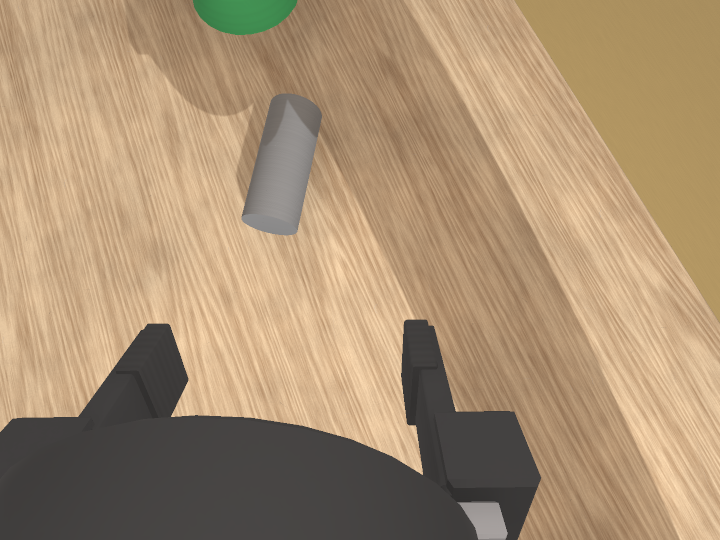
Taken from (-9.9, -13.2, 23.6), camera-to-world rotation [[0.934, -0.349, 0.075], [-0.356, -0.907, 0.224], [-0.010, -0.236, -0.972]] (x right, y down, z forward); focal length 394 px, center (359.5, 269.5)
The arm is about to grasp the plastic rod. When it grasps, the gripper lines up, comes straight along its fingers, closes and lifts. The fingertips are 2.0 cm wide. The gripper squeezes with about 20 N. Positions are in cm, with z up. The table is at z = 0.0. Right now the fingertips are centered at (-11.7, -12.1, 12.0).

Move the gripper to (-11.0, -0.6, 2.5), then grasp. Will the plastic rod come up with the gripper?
Yes.
